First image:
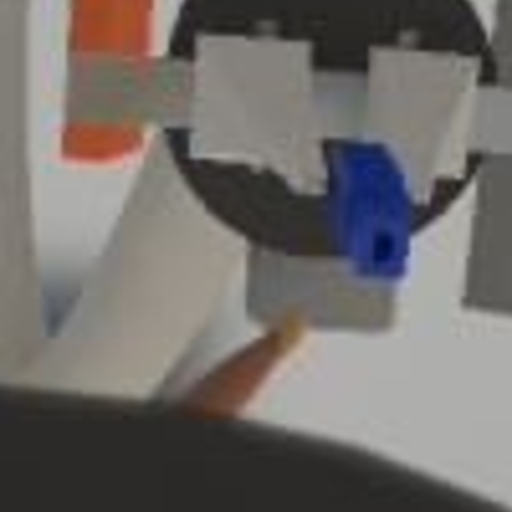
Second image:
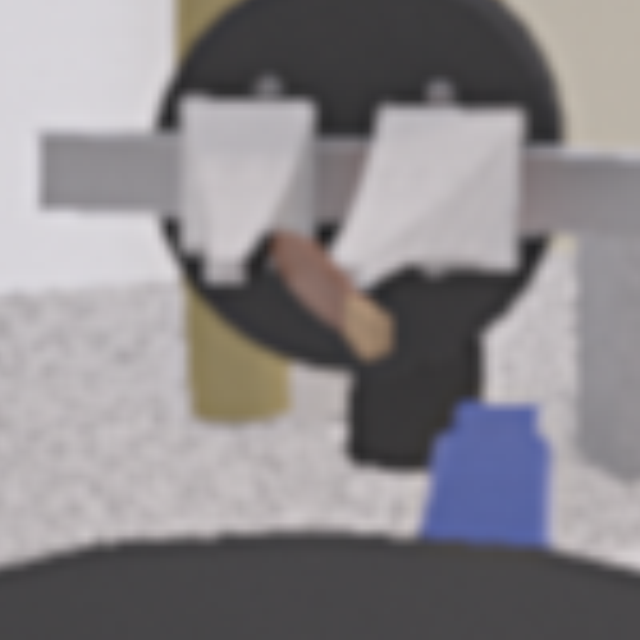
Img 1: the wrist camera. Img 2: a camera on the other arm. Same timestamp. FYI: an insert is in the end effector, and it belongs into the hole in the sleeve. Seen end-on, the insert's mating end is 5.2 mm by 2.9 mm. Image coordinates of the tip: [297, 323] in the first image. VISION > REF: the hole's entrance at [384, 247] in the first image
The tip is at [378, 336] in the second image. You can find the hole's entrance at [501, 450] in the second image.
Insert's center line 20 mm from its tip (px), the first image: [256, 362]
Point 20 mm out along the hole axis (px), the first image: [401, 296]
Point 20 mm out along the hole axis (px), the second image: [510, 380]
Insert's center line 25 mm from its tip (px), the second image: [337, 297]
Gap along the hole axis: 18.7 mm
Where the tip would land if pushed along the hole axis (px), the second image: [354, 396]
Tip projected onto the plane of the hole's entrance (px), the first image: [290, 275]

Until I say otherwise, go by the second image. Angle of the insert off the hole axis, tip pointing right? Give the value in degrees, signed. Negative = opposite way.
17.7

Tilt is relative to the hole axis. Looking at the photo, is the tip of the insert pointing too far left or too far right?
It's pointing too far right.

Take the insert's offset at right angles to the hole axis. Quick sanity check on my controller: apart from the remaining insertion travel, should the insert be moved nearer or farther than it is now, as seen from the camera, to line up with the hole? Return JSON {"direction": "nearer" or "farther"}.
{"direction": "farther"}

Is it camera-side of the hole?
Yes.

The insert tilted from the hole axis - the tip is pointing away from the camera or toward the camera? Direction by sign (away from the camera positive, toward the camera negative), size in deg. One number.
-12.2

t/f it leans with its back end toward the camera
false

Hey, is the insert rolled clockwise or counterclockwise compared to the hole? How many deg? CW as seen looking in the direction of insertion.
Hard to tell from this view: somewhere between 2.0 degrees clockwise and 31.0 degrees counterclockwise. I'd look again from closer, or from another side.

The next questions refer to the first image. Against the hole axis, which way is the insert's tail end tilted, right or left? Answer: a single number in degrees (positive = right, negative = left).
-16.8

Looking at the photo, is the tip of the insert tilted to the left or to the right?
To the right.
